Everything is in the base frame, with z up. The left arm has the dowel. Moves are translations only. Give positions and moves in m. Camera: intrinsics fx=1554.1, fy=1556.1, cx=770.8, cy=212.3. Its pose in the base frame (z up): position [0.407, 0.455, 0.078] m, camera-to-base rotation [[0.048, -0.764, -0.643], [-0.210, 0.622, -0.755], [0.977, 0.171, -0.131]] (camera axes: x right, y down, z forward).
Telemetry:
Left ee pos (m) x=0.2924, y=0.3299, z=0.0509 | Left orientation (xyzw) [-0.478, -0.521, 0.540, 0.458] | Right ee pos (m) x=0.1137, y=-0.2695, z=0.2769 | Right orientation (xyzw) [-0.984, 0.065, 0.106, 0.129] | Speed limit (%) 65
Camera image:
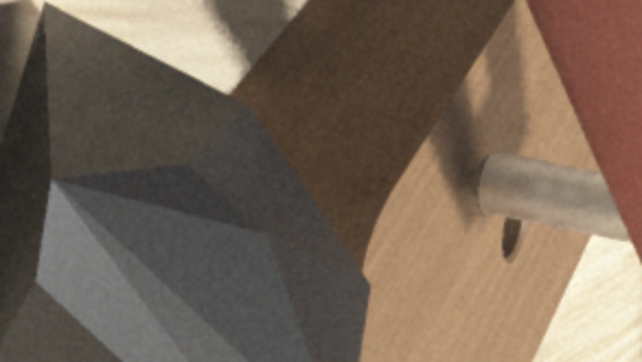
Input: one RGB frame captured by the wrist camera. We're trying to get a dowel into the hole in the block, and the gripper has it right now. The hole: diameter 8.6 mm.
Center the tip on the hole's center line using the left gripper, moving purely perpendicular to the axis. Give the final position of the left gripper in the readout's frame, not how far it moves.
x=0.2754, y=0.3177, z=0.0509
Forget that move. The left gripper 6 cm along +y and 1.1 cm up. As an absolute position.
x=0.2924, y=0.3899, z=0.0619
